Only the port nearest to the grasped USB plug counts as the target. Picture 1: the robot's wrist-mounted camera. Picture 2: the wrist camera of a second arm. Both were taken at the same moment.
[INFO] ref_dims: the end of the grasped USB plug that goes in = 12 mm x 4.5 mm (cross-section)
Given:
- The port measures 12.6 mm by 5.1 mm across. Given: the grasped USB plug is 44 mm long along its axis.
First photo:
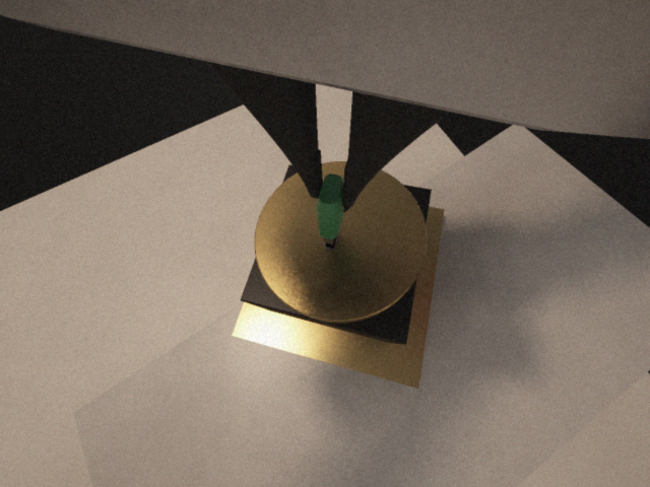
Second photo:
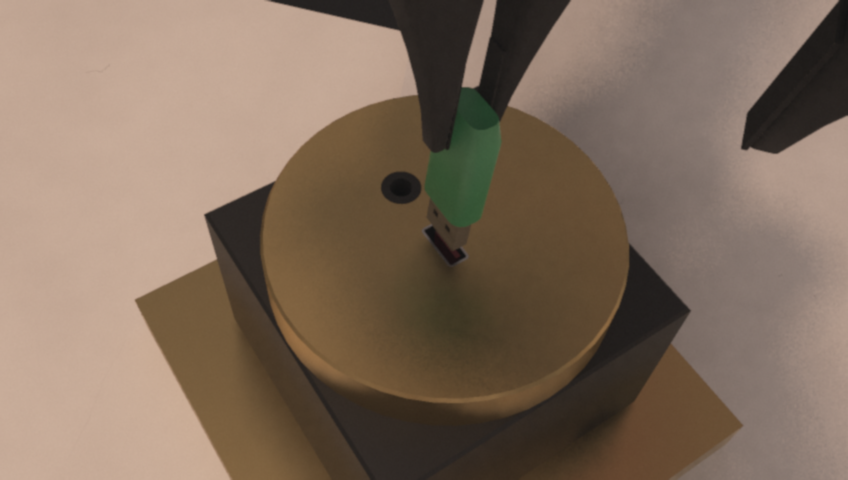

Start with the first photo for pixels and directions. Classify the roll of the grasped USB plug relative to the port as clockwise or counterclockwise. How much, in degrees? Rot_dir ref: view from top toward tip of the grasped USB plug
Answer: 1 degree clockwise
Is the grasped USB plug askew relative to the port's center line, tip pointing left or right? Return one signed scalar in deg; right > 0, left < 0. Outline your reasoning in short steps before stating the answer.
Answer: Tip at [331, 233]
30 mm back along its center line: [331, 206]
If it were straight, that would be at [325, 205]
The difference has a component of 4.9 px right
At about 2.39 px/mm, that's 4.9 / 2.39 = 2.1 mm
Its top leans asin(2.1 / 30) = 4° that way, so its tip points left
So: -4
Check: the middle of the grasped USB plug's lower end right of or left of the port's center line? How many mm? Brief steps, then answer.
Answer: Tip at [331, 233], port at [332, 237]
Gap along the axis ≈ 5.6 mm
Pushed straight in, it lands at [332, 237]
Its miss has a component of 0.1 px right
Scale that way ≈ 1.82 px/mm
Offset = 0.1 / 1.82 = 0.1 mm
So: 0.1 mm right
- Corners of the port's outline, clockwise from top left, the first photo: [330, 226], [339, 227], [333, 248], [324, 246]
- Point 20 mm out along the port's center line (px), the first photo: [329, 221]
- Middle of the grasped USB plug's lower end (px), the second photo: [446, 230]
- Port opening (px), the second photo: [445, 243]
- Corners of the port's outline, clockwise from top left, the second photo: [423, 230], [439, 221], [467, 256], [450, 265]
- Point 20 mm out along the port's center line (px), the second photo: [450, 197]
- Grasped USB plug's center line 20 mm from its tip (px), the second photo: [457, 180]
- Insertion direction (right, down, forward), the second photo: [-0.04, 0.55, 0.84]
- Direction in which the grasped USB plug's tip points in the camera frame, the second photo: [-0.11, 0.58, 0.81]
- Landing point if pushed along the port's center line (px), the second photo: [444, 243]
